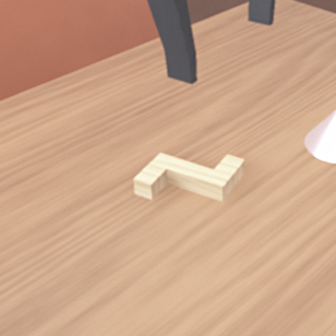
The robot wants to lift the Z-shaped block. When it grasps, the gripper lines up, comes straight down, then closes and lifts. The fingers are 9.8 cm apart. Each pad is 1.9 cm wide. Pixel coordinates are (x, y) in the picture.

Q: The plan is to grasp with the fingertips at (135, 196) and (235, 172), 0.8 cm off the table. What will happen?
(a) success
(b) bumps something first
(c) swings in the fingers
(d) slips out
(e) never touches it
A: b
